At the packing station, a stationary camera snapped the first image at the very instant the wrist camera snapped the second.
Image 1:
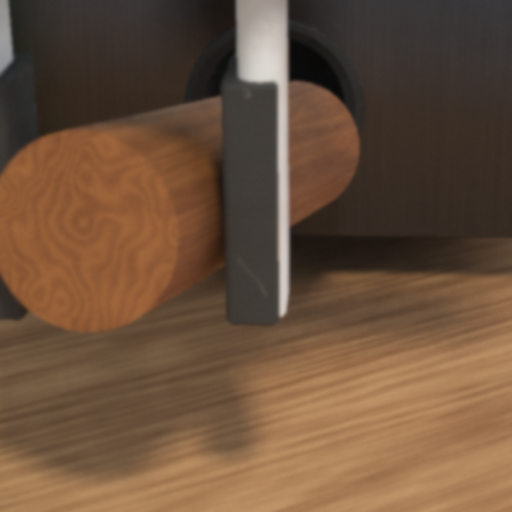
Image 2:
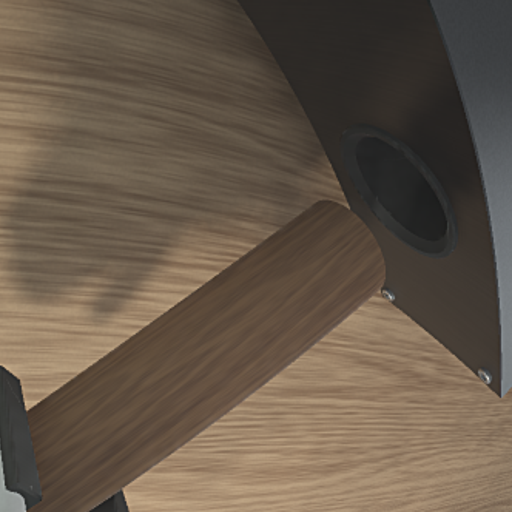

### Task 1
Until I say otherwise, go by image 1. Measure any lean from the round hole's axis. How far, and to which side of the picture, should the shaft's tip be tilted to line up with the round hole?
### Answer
12° to the left
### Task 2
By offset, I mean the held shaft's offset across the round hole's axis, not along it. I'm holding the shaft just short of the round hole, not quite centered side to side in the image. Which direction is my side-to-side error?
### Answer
Rightward.
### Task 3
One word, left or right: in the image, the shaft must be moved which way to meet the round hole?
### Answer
left
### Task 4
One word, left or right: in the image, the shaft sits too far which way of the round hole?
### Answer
right
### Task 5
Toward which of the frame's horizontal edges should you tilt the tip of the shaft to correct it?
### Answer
Toward the top edge
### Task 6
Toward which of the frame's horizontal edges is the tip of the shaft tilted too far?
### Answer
Toward the bottom edge
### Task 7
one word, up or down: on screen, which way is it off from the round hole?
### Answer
down
